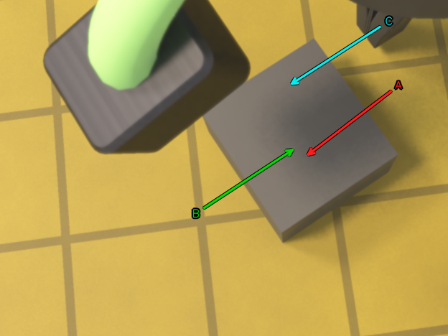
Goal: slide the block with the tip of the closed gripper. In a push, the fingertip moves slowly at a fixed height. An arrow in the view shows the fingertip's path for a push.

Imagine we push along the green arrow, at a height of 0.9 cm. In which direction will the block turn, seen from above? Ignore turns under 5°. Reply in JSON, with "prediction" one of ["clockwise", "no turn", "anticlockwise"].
{"prediction": "no turn"}
